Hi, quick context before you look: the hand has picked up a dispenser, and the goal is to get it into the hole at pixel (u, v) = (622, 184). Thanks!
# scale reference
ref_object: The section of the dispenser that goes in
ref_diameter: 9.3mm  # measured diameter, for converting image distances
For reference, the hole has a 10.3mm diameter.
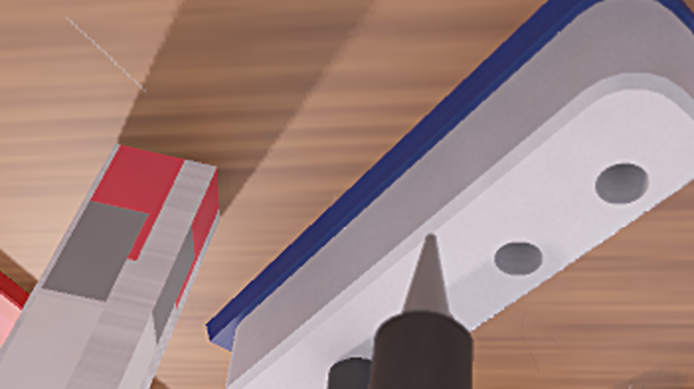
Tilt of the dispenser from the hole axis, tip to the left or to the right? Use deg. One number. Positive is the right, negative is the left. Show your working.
Tip at (431, 237)
30 mm back along its center line: (420, 385)
If it were straight, that would be at (421, 386)
The difference has a component of 0.8 px to the left
At about 6.71 px/mm, that's 0.8 / 6.71 = 0.1 mm
Its tail end leans asin(0.1 / 30) = 0° that way
Answer: 0
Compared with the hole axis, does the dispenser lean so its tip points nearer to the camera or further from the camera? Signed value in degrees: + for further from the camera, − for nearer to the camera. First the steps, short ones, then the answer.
Tip at (431, 237)
30 mm back along its center line: (420, 385)
If it were straight, that would be at (421, 386)
The difference has a component of 1.0 px nearer to the camera
At about 4.02 px/mm, that's 1.0 / 4.02 = 0.2 mm
Its tail end leans asin(0.2 / 30) = 0° that way
Answer: 0
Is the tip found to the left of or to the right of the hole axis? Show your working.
Tip at (431, 237), hole at (622, 184)
Gap along the axis ≈ 27.1 mm
Pushed straight in, it lands at (438, 125)
Its miss has a component of 183.3 px to the left
Scale that way ≈ 5.44 px/mm
Offset = 183.3 / 5.44 = 33.7 mm
Answer: Left
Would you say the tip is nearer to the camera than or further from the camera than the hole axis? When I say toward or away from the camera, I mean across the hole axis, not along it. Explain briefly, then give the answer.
Tip at (431, 237), hole at (622, 184)
Gap along the axis ≈ 27.1 mm
Pushed straight in, it lands at (438, 125)
Its miss has a component of 65.0 px nearer to the camera
Scale that way ≈ 4.33 px/mm
Offset = 65.0 / 4.33 = 15.0 mm
Answer: Nearer
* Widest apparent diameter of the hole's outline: 55 px
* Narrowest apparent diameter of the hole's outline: 41 px
